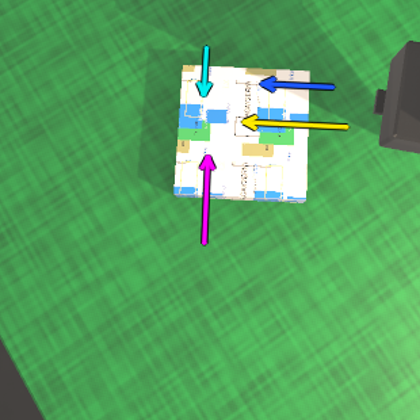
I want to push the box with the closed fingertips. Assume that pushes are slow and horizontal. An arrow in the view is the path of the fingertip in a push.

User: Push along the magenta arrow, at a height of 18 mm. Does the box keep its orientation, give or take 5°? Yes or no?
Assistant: No
